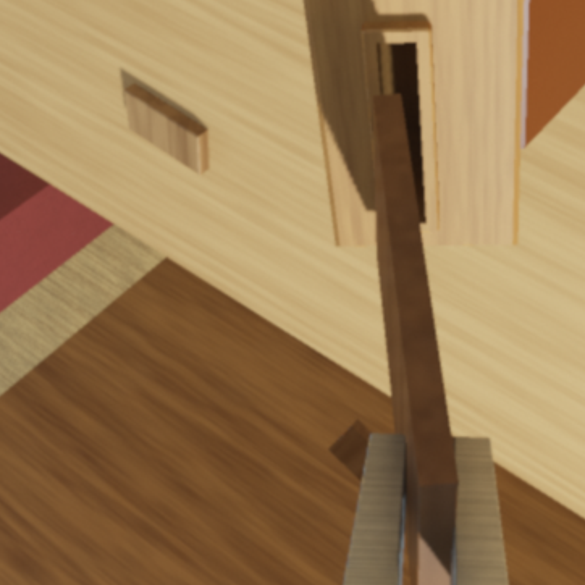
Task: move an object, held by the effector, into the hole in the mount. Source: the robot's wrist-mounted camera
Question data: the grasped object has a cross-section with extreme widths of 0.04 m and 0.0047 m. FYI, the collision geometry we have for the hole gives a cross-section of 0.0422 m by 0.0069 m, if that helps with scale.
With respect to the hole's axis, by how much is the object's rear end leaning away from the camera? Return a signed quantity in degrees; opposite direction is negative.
2

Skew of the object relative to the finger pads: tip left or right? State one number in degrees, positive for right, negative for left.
-8

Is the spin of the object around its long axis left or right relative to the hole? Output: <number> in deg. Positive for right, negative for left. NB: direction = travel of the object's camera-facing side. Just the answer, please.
3

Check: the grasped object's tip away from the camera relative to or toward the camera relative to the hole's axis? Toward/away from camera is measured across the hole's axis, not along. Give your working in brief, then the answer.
Tip at (387, 179), hole at (403, 139)
Gap along the axis ≈ 5.2 mm
Pushed straight in, it lands at (389, 161)
Its miss has a component of 22.9 px away from the camera
Scale that way ≈ 4.19 px/mm
Offset = 22.9 / 4.19 = 5.5 mm
So: away

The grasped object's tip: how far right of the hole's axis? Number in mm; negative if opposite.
-2.3

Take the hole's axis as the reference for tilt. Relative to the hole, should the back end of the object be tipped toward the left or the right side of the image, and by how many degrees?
Toward the left side, 8 degrees

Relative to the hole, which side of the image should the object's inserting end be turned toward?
Right

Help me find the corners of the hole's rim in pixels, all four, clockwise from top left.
(376, 42), (416, 42), (426, 223), (391, 224)

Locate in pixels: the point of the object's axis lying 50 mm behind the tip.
(416, 410)

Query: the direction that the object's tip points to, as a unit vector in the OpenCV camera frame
[-0.10, -0.68, 0.72]

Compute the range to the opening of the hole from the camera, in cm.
19.4 cm

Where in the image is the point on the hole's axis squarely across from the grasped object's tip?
(401, 157)
